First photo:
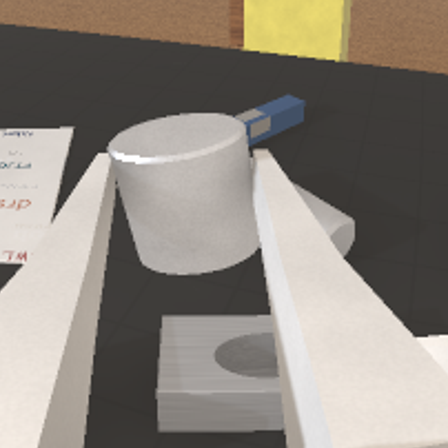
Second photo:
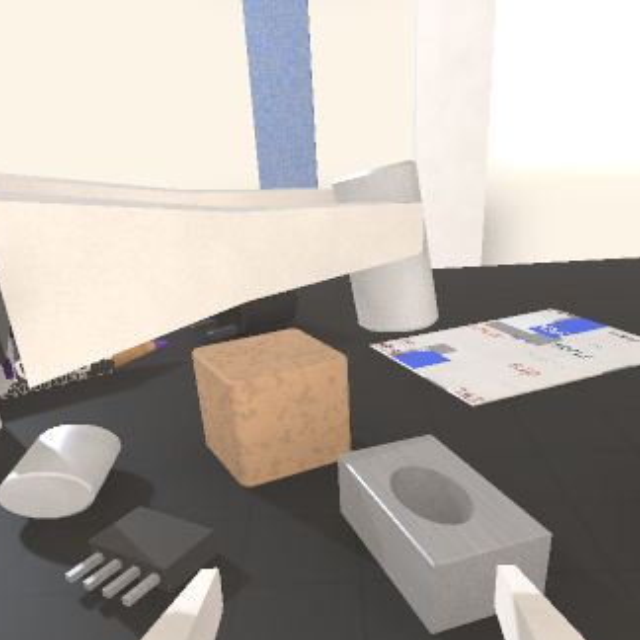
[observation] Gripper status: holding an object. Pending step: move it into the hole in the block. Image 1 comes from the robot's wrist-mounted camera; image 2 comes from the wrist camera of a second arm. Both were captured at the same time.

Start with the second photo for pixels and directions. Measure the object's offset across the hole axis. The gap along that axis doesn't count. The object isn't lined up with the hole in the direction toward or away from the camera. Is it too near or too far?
Too far
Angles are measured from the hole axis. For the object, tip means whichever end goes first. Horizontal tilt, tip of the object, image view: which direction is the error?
Right
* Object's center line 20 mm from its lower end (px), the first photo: (189, 199)
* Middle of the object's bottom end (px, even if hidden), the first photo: (200, 251)
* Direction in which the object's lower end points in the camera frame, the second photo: [0.21, 0.90, 0.38]
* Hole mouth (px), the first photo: (268, 354)
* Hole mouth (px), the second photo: (430, 493)
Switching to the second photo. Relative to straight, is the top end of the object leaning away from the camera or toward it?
It leans 5 degrees away from the camera.
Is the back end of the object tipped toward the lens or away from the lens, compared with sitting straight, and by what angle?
Away from the lens, 5°
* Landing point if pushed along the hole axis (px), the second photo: (397, 460)
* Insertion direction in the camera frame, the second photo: [0.05, 0.87, 0.49]
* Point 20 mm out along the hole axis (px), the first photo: (273, 313)
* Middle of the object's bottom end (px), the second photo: (397, 322)
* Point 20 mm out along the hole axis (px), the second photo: (431, 432)
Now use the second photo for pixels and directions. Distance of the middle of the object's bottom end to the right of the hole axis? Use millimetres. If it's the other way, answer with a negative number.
-10
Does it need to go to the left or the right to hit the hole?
right
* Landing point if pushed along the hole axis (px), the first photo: (198, 355)
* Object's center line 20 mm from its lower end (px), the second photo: (385, 252)
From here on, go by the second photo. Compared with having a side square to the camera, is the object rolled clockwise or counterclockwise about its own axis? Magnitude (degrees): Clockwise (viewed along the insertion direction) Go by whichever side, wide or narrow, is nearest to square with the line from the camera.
25° counterclockwise
